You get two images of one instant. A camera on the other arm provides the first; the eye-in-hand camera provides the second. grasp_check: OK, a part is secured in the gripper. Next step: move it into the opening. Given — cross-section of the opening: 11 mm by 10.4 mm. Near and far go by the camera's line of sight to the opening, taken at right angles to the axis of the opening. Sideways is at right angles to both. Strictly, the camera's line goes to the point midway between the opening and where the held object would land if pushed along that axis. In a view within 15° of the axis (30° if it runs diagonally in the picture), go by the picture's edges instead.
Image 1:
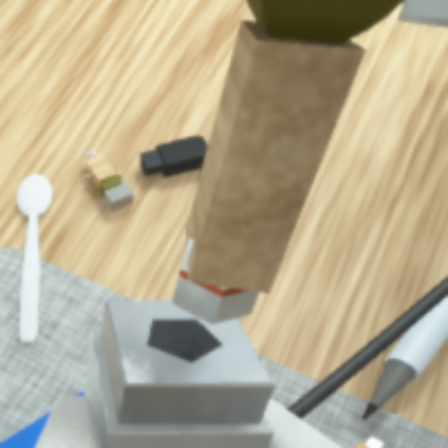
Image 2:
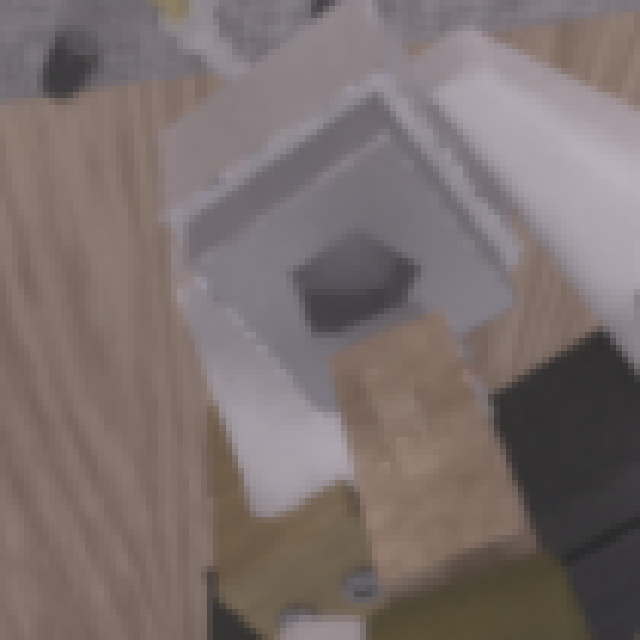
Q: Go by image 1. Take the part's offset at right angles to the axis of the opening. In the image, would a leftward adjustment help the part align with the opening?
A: Yes
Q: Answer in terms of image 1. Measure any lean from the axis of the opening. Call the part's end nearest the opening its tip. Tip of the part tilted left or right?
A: Left
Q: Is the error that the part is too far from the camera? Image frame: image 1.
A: No
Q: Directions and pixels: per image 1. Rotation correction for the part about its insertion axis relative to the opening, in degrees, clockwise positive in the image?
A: -12
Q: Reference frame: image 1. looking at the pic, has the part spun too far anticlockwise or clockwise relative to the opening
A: clockwise
